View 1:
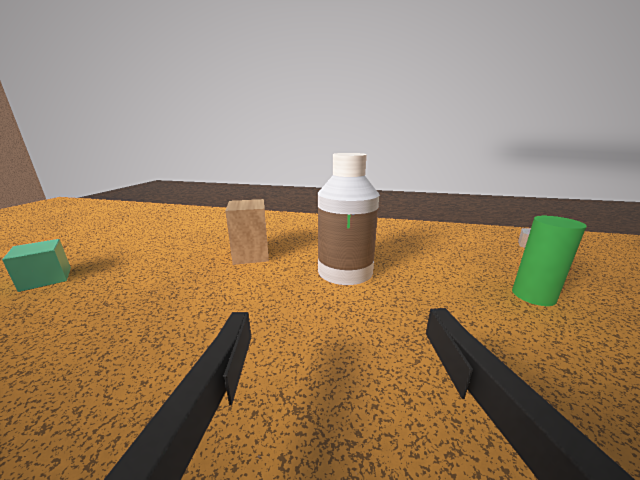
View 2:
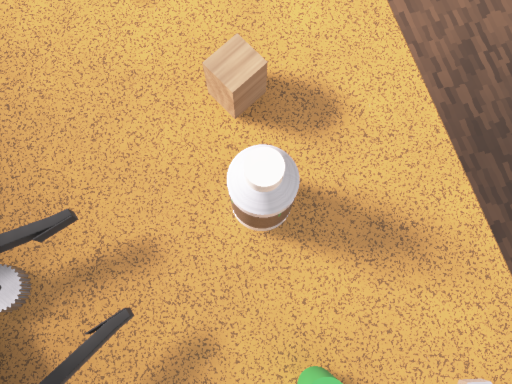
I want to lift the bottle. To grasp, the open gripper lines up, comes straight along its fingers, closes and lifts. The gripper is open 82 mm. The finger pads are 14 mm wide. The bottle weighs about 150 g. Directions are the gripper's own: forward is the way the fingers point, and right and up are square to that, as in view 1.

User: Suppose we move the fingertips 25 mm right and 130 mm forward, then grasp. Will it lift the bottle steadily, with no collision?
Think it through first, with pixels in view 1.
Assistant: Open fingertips: (308, 228) and (398, 227)
Their height above the table: 48 mm
Way in: clear.
The fingers overlap it by 20 mm from their tips.
Width at the pads: 51 mm
Once gripped, the pads press on it about 20° from head-on.
Weight: about 150 g
Center of mass: (346, 226)
The pads can hold that.
Answer: Yes.
